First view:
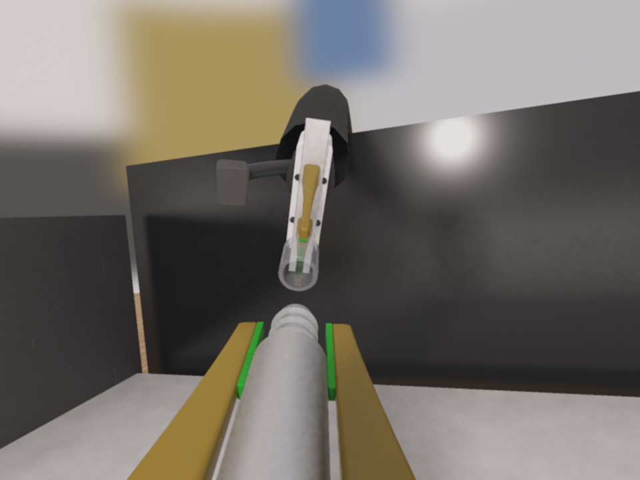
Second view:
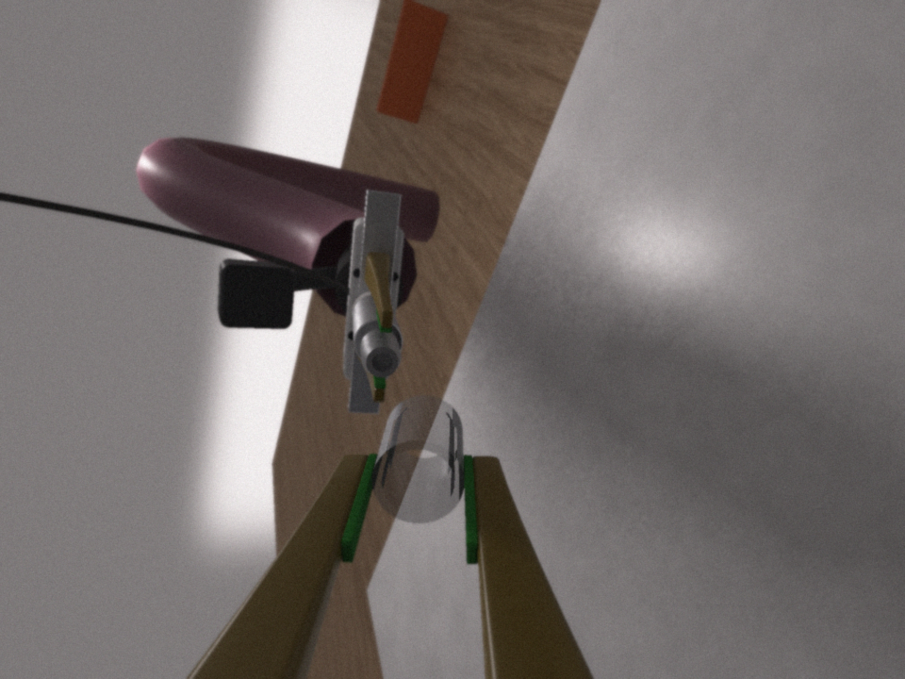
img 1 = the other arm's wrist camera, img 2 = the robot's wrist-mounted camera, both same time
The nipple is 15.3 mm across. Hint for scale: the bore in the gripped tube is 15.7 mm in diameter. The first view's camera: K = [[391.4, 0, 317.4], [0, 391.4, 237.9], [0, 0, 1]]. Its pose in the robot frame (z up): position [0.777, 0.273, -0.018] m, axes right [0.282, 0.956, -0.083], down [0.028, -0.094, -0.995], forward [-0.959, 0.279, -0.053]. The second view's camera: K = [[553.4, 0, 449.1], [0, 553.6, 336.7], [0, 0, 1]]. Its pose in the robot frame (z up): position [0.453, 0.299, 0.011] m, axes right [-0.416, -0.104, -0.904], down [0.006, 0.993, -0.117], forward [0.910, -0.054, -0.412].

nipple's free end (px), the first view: x=295, y=320
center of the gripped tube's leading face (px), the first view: x=298, y=274
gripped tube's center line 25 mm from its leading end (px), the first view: x=301, y=251
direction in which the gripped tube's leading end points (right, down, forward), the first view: [-0.02, 0.43, -0.90]
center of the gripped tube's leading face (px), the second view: x=424, y=430
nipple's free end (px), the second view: x=382, y=362
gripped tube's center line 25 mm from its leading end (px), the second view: x=418, y=479
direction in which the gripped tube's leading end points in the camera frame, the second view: [0.01, -0.26, 0.97]
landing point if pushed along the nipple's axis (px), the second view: x=402, y=356
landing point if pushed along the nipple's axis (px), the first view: x=288, y=338
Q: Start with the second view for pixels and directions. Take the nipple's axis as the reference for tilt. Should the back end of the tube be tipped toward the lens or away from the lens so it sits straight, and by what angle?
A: Away from the lens, 3°
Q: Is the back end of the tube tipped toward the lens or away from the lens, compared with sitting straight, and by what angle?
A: Toward the lens, 3°
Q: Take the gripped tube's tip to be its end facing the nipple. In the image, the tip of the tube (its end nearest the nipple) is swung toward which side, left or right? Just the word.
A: right
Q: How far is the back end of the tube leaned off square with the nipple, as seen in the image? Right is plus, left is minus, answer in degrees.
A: -10°
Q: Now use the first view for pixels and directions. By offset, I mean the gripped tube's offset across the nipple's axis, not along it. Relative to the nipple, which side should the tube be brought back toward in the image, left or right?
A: Right
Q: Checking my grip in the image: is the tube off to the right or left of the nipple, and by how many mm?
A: Left, 2 mm
